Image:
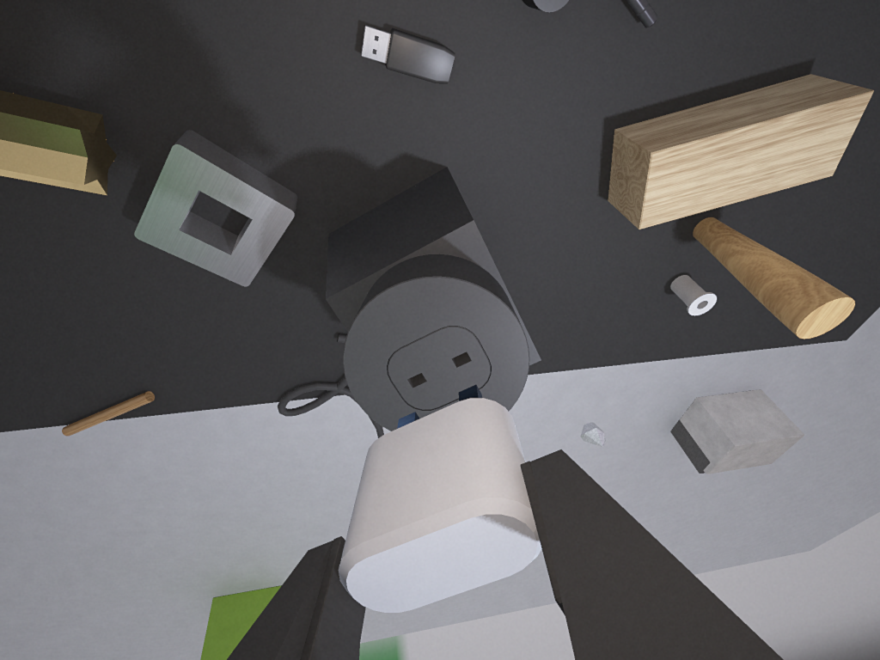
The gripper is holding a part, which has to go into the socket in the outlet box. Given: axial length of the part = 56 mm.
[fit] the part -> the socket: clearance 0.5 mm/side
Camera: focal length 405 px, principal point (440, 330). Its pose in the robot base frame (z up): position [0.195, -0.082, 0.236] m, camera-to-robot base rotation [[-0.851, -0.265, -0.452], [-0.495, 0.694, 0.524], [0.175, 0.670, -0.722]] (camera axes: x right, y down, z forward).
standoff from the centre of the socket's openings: 44 mm
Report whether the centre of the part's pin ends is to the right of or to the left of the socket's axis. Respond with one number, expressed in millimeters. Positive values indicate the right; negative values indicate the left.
0
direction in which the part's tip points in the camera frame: [0.00, -0.39, 0.92]
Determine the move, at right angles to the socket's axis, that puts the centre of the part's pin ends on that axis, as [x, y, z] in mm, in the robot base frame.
[-4.5, 9.6, 3.7]
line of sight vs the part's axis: 34 degrees
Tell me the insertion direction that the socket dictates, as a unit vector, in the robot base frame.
[-0.31, 0.21, -0.93]
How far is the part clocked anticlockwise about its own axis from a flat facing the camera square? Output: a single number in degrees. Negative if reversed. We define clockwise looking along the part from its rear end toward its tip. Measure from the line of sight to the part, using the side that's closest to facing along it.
28
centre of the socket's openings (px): (439, 370)
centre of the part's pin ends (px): (439, 405)
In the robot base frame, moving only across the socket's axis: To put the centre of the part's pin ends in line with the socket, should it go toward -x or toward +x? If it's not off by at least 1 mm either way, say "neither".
-x
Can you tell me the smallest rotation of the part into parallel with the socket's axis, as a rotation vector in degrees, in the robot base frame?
[0, 0, 0]
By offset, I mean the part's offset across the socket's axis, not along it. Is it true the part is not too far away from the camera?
Yes
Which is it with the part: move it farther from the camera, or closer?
Move it farther from the camera, 11 mm.
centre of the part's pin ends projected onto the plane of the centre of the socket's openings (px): (439, 346)
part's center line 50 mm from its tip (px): (439, 539)
